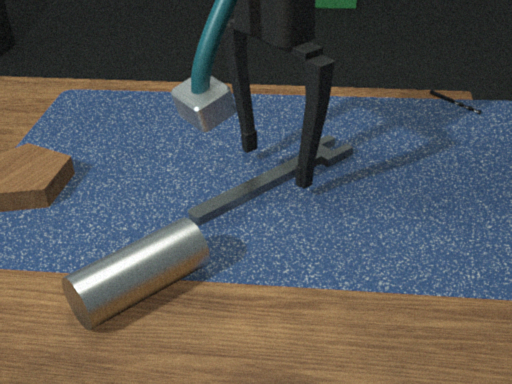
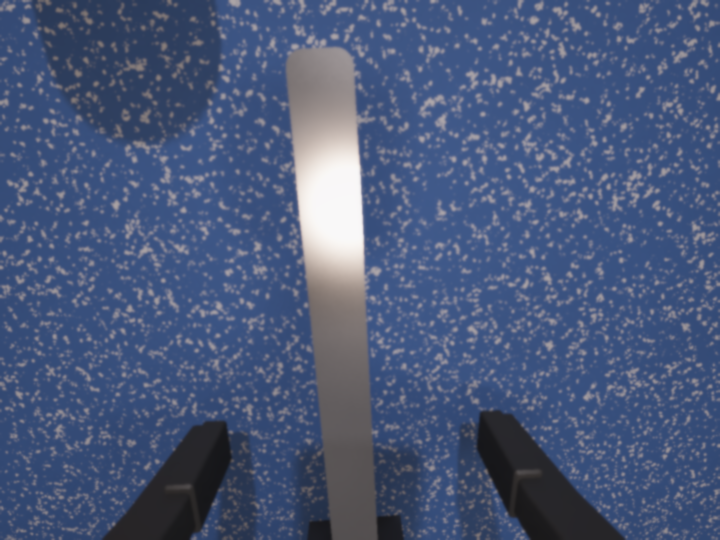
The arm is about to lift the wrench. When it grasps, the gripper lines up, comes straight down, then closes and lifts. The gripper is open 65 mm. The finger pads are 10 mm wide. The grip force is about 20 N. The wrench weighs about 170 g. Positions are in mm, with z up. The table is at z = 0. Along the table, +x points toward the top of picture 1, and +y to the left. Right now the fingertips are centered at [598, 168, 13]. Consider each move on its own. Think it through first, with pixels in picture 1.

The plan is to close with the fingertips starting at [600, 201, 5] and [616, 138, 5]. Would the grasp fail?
Open fingertips: [238, 173] and [309, 161]
Their height above the table: 5 mm
Way in: a finger hits the wrench at [312, 154].
Answer: Yes

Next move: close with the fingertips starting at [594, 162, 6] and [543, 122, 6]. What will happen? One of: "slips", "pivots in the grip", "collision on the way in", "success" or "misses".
Open fingertips: [283, 174] and [336, 208]
Their height above the table: 6 mm
Way in: a finger hits the wrench at [284, 168].
Answer: collision on the way in
